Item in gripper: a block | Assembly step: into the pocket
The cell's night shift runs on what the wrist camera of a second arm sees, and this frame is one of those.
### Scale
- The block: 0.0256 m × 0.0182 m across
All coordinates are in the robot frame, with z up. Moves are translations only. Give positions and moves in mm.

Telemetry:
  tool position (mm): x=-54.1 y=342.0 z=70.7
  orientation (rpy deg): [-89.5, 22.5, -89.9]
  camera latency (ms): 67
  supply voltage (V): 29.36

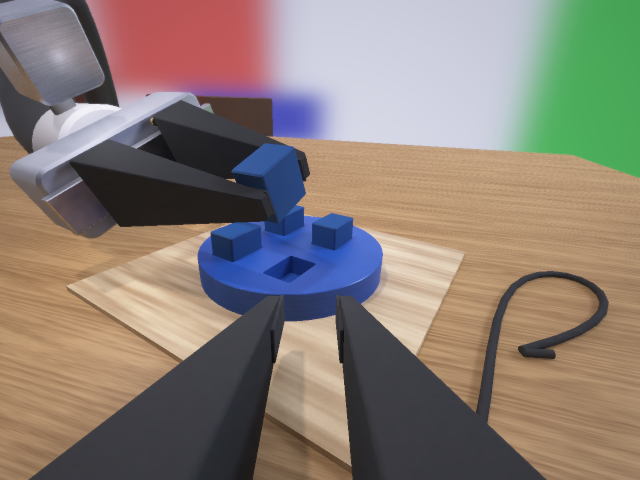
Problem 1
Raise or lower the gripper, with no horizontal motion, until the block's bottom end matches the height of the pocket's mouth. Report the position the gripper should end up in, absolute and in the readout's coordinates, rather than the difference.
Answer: x=-54.1 y=342.0 z=32.1
